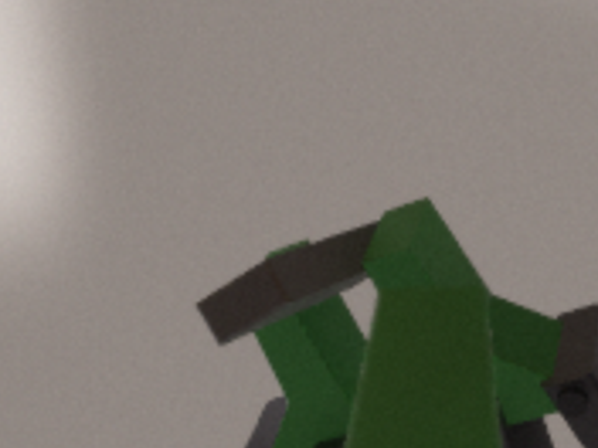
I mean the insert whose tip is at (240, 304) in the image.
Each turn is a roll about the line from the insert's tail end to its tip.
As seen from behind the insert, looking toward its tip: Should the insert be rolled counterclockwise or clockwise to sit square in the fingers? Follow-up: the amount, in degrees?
12° counterclockwise

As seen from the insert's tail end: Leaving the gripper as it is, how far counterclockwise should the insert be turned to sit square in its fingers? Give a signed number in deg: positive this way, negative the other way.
12

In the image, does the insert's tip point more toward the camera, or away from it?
toward

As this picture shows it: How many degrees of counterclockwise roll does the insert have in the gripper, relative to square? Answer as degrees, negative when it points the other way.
12
